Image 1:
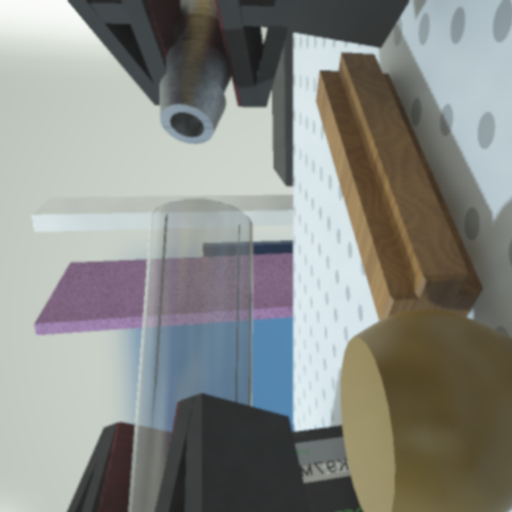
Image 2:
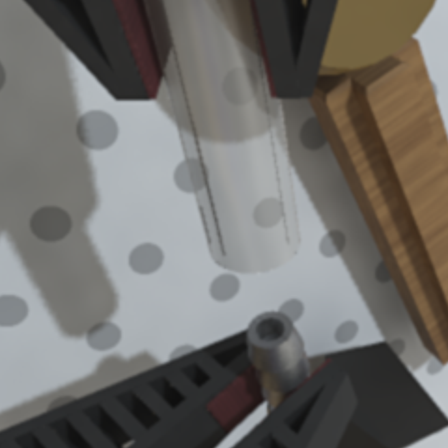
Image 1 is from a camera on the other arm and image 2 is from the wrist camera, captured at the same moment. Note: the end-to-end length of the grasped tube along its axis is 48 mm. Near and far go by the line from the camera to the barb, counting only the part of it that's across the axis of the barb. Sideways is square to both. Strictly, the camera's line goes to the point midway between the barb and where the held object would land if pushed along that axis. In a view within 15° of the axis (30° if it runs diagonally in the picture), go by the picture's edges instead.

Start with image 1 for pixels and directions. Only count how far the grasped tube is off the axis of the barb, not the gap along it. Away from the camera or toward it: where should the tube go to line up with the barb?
Toward it

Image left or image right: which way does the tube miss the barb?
Image right

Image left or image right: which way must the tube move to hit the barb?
Image left

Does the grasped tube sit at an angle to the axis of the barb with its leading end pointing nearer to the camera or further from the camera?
nearer

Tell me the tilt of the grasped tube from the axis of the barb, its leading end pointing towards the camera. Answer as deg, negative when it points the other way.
5

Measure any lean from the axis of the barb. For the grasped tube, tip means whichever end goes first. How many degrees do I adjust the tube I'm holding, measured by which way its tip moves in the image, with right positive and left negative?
7°

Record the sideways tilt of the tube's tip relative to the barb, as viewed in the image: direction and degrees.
Left, 7°
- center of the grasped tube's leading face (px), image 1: (203, 223)
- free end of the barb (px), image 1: (187, 125)
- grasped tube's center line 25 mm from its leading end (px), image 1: (197, 377)
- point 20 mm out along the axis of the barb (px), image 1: (165, 225)
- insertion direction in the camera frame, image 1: [0.02, -0.90, 0.43]
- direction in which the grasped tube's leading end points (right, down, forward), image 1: [-0.06, -0.95, 0.31]
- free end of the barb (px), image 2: (270, 329)
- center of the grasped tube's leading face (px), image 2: (255, 244)
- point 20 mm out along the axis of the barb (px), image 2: (247, 256)
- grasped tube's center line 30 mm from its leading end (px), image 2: (221, 76)
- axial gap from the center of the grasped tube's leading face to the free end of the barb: 0.0166 m
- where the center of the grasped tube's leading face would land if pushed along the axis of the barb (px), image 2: (273, 304)
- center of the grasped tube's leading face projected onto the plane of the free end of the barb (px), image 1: (217, 144)

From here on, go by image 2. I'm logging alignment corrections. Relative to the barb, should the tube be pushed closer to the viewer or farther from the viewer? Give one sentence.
It should be pushed closer to the viewer.

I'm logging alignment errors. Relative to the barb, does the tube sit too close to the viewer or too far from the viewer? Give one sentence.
It sits too far from the viewer.

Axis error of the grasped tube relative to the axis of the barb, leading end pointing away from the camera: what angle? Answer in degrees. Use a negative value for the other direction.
-7

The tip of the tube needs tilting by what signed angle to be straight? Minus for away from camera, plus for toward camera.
-7°
